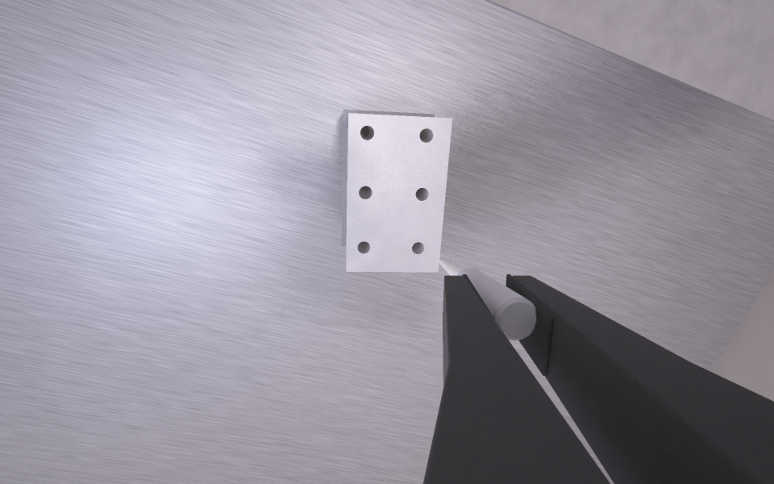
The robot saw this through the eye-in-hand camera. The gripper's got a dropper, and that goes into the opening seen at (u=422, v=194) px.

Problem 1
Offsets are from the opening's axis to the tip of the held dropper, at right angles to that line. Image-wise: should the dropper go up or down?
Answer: Up
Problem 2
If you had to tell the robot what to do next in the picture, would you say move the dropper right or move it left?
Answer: I'd say move it left.
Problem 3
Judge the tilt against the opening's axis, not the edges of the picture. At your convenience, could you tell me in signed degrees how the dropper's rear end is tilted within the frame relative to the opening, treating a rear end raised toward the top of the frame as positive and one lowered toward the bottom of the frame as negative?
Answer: +10°
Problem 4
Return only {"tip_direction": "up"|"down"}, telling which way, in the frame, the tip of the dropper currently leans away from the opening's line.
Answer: {"tip_direction": "down"}
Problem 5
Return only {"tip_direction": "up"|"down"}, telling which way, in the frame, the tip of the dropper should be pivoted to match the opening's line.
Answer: {"tip_direction": "up"}
